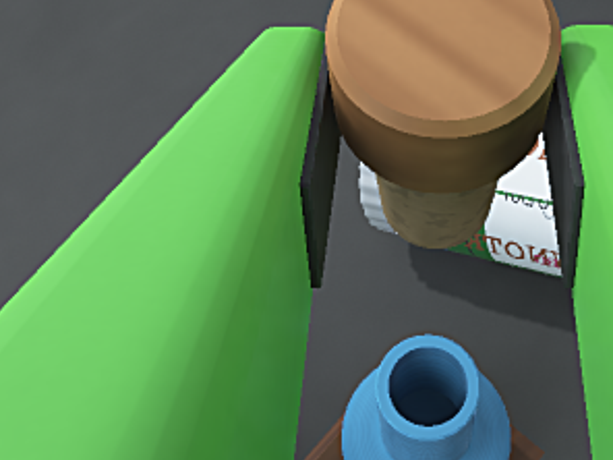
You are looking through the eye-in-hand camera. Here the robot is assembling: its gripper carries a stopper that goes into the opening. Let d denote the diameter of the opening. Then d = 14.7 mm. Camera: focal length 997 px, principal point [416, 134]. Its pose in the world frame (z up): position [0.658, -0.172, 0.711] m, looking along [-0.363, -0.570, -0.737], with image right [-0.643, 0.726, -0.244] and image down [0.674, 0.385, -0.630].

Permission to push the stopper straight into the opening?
Yes. It's lined up and straight, so guide it straight in.

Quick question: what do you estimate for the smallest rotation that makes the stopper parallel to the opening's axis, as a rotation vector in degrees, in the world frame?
[0, 0, 0]

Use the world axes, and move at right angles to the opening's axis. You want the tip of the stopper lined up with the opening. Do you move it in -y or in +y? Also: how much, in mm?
0.0 mm

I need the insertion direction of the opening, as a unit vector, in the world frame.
[0.00, -0.32, -0.95]

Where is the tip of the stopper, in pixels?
[436, 197]

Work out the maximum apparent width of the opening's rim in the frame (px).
80 px

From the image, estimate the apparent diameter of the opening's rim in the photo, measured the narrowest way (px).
79 px

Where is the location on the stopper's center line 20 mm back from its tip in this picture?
[440, 107]

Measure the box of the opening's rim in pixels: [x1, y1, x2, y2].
[388, 346, 468, 426]

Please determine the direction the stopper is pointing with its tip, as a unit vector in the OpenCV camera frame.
[0.00, 0.48, 0.88]

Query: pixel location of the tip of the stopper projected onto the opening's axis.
[435, 198]

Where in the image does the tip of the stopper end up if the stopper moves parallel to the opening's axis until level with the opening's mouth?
[428, 384]

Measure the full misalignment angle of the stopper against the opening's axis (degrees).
0°
